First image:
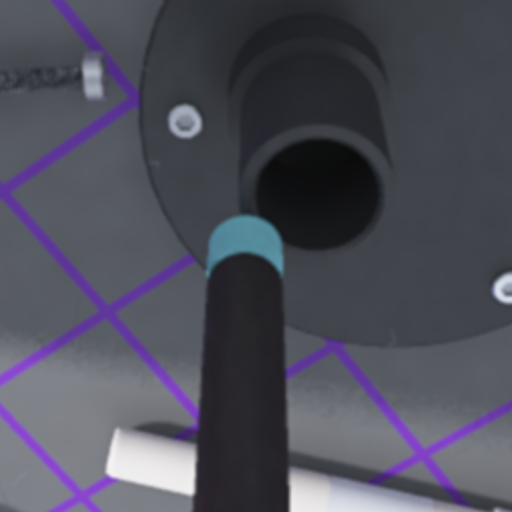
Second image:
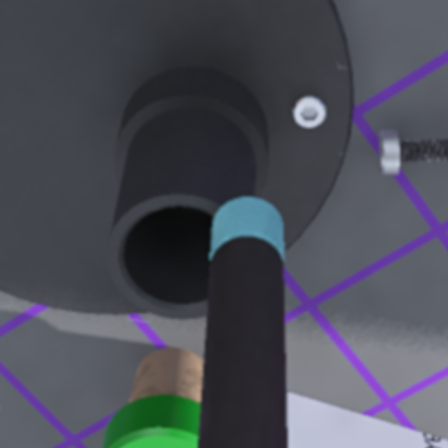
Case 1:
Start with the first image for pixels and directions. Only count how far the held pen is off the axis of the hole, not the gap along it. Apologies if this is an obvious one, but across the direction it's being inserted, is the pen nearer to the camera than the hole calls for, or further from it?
further
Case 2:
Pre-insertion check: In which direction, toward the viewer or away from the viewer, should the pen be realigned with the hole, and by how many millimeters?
Toward the viewer, 6 mm
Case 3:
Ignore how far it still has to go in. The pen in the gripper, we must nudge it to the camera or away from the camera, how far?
To the camera, 6 mm.
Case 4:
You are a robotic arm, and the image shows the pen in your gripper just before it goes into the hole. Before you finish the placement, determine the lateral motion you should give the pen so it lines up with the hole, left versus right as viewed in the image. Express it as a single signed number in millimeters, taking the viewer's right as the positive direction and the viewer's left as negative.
+10 mm
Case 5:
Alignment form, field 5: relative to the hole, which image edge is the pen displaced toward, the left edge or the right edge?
Left edge
